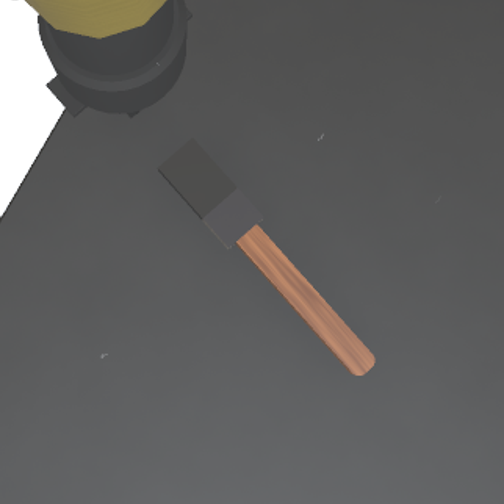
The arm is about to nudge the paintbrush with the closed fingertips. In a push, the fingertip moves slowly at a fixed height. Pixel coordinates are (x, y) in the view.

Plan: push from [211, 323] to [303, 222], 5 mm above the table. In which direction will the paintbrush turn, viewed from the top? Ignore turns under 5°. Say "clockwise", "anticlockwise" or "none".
anticlockwise
